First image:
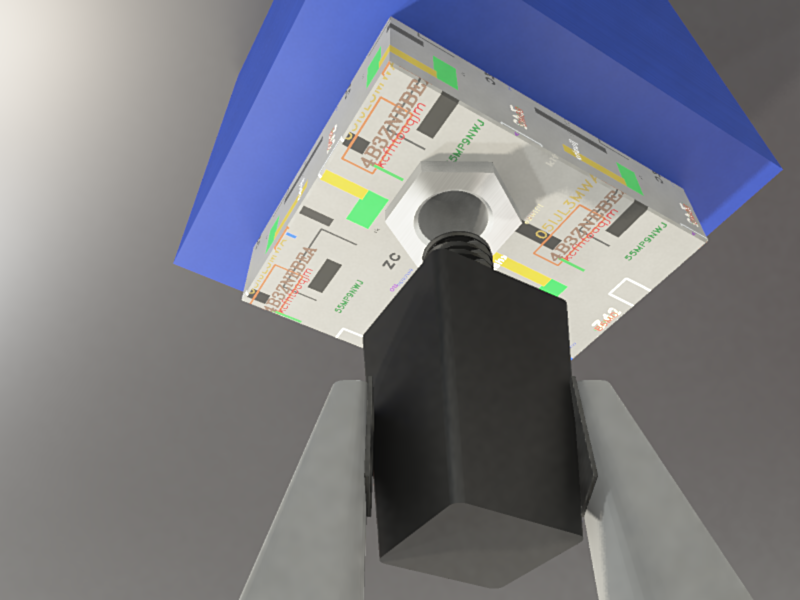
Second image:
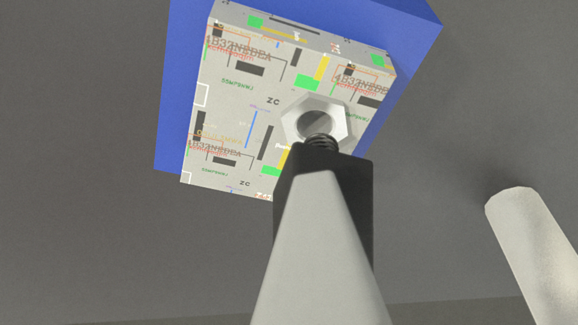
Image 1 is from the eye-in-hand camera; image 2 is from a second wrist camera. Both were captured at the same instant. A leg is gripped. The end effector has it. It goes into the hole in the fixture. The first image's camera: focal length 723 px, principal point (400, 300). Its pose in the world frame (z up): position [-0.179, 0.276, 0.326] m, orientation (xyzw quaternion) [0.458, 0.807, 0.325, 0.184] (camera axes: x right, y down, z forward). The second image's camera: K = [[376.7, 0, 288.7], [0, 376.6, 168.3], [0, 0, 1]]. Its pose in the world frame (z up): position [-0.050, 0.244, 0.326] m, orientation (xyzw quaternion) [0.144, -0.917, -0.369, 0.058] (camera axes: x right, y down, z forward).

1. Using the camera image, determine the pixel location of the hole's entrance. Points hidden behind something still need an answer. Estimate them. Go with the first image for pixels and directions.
(453, 222)
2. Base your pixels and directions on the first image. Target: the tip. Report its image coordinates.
(457, 255)
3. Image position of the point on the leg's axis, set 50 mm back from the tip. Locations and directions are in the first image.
(471, 449)
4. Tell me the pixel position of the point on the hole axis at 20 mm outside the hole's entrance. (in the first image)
(458, 278)
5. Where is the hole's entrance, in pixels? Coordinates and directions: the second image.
(314, 126)
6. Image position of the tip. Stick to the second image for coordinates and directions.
(320, 146)
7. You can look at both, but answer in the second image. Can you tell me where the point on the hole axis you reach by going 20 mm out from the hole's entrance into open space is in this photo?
(317, 155)
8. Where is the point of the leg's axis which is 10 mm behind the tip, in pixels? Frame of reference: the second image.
(320, 162)
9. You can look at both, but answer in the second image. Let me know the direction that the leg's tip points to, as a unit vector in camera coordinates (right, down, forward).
[0.06, -0.70, 0.71]
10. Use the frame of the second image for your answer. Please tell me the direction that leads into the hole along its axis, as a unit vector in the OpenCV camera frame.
[0.00, -0.69, 0.72]
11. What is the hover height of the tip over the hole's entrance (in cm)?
1.4 cm
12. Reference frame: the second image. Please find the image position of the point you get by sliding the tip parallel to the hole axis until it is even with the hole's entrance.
(318, 126)
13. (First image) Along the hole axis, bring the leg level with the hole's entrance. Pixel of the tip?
(453, 216)
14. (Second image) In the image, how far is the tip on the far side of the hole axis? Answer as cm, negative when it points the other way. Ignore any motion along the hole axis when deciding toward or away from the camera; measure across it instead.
0.0
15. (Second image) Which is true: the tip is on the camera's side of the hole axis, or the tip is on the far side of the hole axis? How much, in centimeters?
0.0 cm
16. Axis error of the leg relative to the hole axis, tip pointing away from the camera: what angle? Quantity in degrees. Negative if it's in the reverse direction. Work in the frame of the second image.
0
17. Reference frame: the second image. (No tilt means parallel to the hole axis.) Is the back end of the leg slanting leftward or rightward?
It slants leftward.
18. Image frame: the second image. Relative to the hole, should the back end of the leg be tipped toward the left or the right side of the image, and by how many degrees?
Toward the right side, 3 degrees
